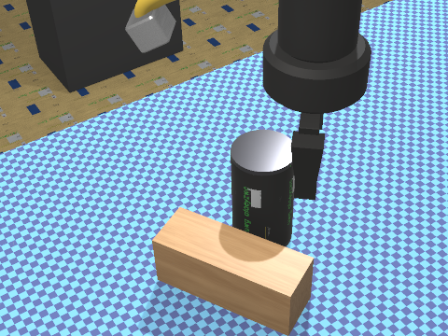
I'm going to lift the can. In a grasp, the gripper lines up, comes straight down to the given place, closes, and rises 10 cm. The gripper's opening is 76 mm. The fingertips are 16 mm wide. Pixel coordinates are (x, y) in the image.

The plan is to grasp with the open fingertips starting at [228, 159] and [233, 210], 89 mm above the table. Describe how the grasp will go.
It slips out as the fingers close.
